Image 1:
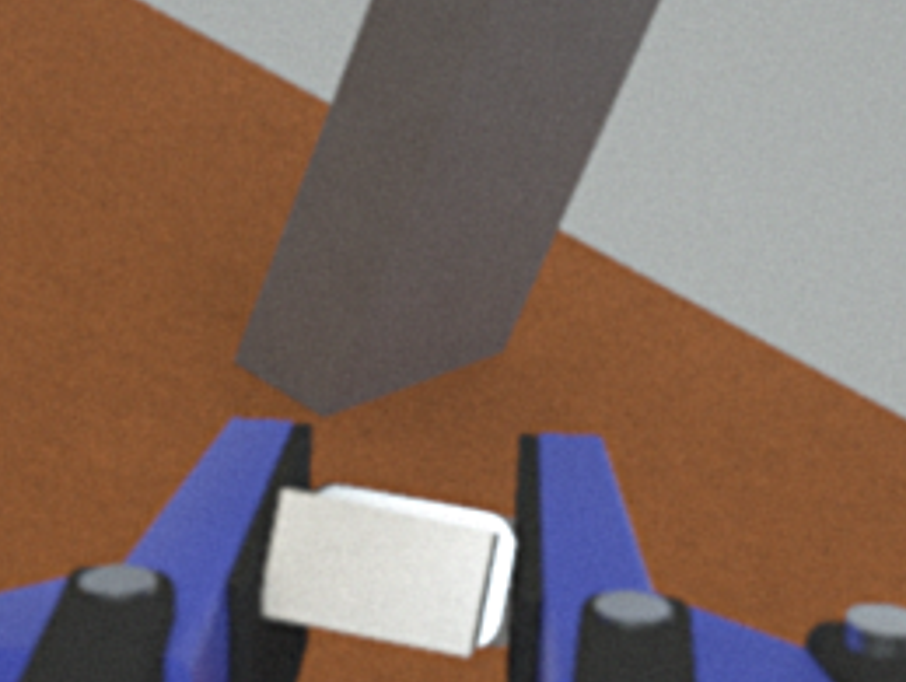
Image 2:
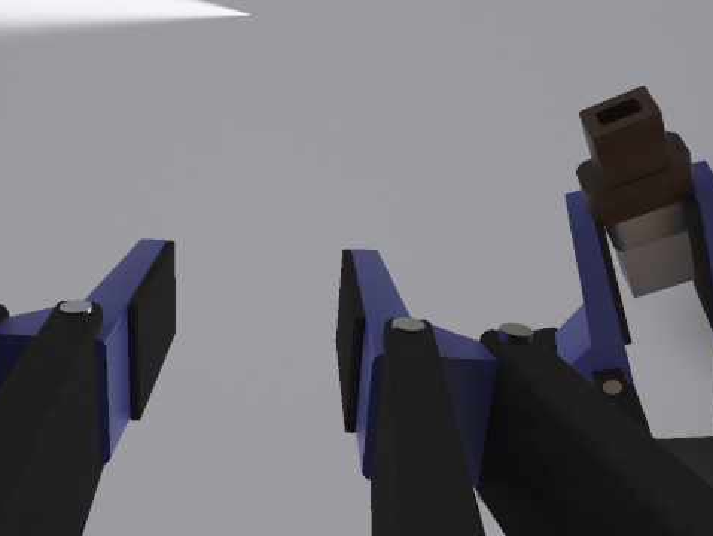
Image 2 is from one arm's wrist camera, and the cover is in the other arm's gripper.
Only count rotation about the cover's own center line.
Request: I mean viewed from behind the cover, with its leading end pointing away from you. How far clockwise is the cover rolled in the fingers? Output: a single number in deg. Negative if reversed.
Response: 8

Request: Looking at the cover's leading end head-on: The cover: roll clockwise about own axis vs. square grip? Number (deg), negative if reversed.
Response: -8

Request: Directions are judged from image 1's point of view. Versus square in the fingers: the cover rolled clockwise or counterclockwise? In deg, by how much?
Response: Clockwise, 8°

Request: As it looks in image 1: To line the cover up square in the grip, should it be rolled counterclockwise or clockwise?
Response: Counterclockwise

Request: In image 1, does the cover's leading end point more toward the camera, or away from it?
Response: Away
